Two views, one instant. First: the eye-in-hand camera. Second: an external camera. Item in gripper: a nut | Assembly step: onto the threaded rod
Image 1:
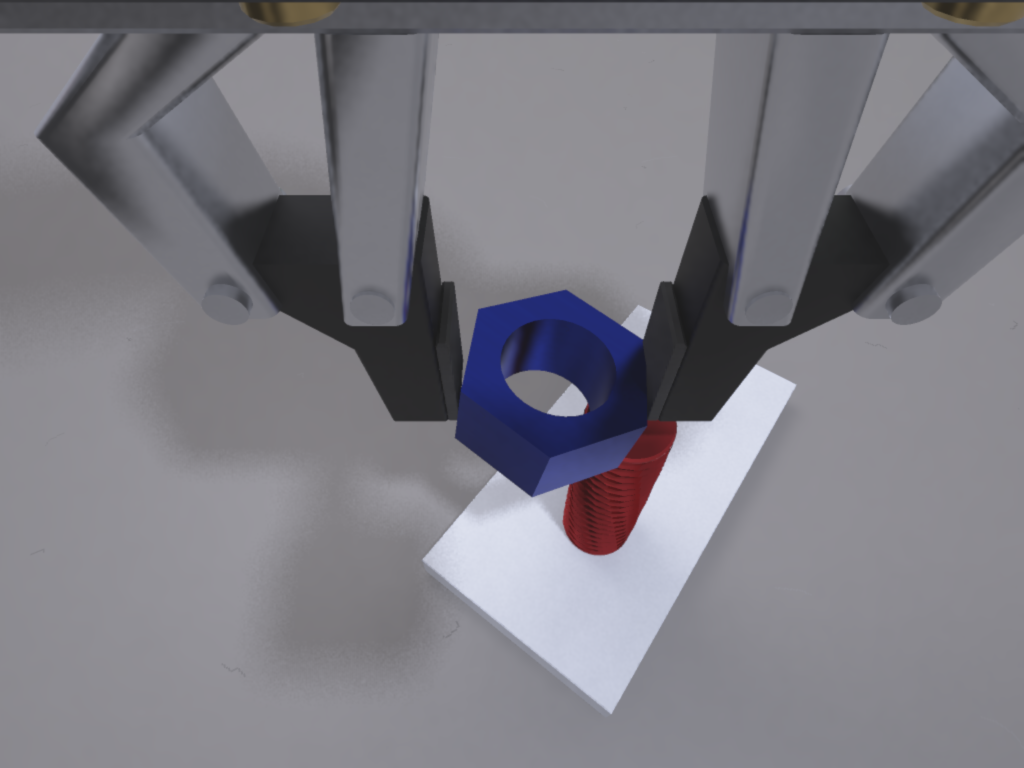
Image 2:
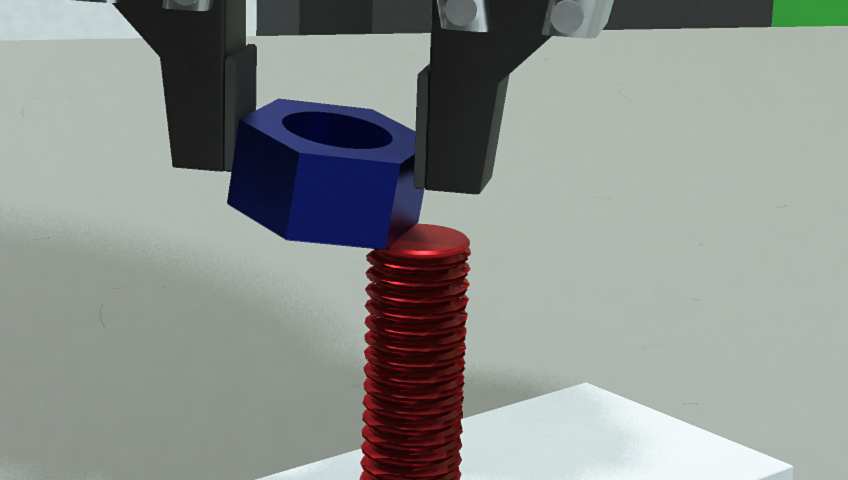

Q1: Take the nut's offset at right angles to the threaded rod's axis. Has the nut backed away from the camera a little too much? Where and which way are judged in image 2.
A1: Yes
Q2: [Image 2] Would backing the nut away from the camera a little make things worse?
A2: Yes
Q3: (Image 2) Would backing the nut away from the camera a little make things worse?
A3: Yes
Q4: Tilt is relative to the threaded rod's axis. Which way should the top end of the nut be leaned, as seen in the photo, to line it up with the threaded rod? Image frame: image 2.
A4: Left
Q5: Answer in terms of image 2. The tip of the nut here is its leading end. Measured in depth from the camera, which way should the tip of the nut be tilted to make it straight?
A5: Toward the camera
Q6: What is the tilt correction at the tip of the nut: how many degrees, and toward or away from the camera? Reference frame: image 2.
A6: 4° toward the camera
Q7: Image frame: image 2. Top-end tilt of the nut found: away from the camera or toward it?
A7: The top end is tilted 4° toward the camera.
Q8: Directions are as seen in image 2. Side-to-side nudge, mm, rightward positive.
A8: 14.5 mm
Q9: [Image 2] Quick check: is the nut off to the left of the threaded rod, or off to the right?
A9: It's off to the left.
